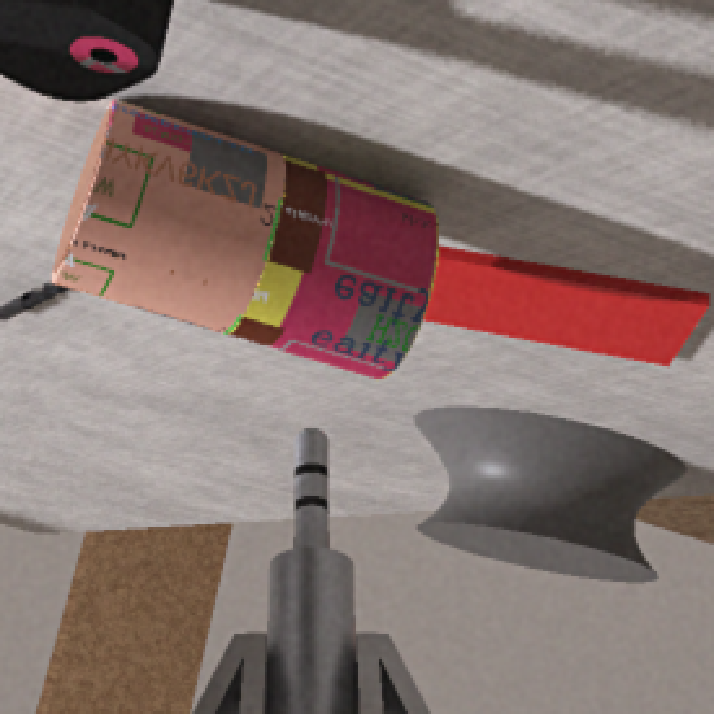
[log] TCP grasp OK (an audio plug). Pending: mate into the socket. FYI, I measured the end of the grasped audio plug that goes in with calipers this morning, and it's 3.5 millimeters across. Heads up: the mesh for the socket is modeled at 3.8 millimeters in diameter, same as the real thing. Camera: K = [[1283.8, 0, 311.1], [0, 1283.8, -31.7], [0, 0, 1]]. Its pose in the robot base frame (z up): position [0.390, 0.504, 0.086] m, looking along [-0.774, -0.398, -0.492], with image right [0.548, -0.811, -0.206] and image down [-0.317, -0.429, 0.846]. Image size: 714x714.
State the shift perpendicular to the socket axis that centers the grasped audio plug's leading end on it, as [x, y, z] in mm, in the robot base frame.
[-20.2, 25.7, 2.6]

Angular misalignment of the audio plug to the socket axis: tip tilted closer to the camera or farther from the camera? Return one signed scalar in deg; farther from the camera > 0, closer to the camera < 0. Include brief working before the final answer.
If it were straight, the audio plug would be seen about 75° from end-on
It's seen about 60° from end-on
Its tail end leans 75 - 60 = 15° closer to the camera, so its tip points farther from the camera
So: 15

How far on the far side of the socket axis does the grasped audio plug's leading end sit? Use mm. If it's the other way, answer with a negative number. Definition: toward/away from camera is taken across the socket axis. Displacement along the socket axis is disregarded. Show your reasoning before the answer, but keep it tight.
Tip at [311, 434], socket at [103, 55]
Gap along the axis ≈ 44.0 mm
Pushed straight in, it lands at [357, 76]
Its miss has a component of 26.8 px closer to the camera
Scale that way ≈ 3.89 px/mm
Offset = 26.8 / 3.89 = 6.9 mm
So: -6.9

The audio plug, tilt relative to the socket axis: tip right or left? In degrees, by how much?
5° left

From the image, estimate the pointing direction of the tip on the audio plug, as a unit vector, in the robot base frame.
[-0.38, -0.03, -0.92]

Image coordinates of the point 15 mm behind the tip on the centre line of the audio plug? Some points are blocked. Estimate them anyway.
[311, 576]

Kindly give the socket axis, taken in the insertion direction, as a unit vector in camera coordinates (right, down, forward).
[0.13, -0.82, 0.56]

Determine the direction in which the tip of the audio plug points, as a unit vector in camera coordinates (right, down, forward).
[0.00, -0.65, 0.76]

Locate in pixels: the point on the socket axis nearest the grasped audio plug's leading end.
[14, 399]
